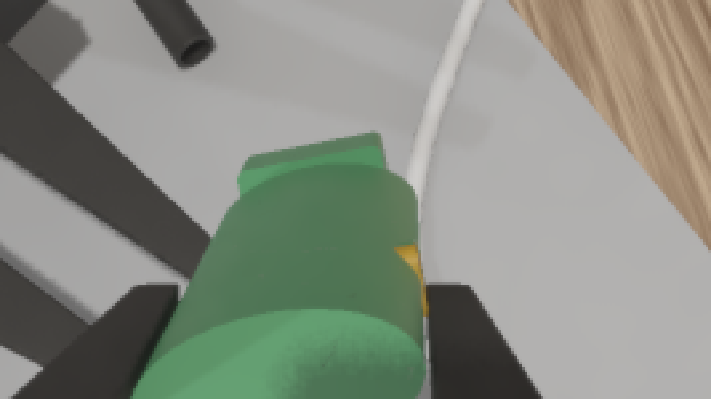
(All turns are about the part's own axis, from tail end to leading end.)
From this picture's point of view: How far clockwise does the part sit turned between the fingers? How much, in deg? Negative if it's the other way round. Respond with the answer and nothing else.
-10.8
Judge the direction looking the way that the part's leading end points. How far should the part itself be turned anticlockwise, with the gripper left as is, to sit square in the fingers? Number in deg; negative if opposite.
-10.8
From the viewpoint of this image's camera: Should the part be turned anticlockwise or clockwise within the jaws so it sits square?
Clockwise
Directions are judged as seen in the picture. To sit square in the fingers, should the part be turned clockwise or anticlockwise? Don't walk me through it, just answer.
Clockwise
